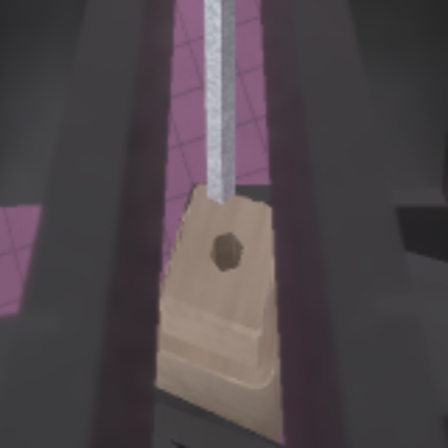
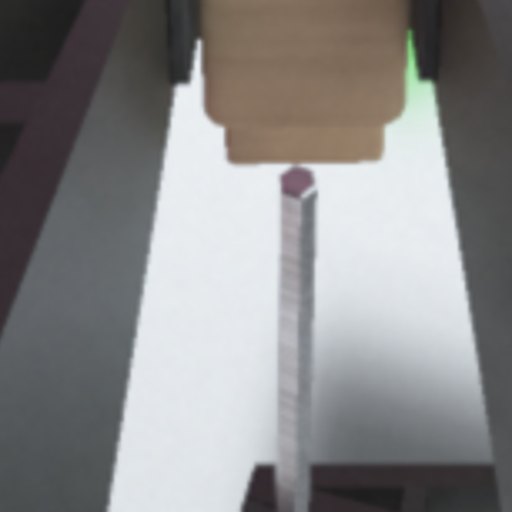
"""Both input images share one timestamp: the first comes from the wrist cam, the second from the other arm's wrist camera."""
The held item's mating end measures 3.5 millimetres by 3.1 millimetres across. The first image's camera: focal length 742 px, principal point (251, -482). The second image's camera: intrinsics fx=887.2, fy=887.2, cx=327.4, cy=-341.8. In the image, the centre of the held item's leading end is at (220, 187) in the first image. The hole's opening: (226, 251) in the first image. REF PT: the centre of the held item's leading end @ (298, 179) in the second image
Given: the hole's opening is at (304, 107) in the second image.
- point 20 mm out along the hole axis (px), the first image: (226, 117)
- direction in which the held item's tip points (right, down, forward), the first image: [0.00, 0.97, 0.24]
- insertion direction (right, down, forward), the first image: [-0.01, 0.97, 0.26]
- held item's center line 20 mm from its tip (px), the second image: (295, 342)
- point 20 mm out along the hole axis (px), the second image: (305, 286)
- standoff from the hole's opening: 8.7 mm
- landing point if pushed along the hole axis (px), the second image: (297, 99)
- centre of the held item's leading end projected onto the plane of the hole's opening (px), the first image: (220, 243)
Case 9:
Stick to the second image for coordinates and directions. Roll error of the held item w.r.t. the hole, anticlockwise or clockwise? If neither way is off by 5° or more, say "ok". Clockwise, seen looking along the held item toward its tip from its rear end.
anticlockwise
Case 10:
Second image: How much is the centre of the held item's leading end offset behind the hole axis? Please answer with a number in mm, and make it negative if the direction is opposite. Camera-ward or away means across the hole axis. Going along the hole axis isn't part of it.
0.9
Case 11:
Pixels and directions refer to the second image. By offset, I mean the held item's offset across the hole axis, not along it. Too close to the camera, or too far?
Too far.
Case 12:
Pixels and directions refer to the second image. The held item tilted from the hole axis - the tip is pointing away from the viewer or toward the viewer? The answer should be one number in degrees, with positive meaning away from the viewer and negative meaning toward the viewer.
-0.7
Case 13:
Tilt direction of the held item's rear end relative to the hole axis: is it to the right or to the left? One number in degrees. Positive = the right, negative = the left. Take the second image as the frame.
-1.0
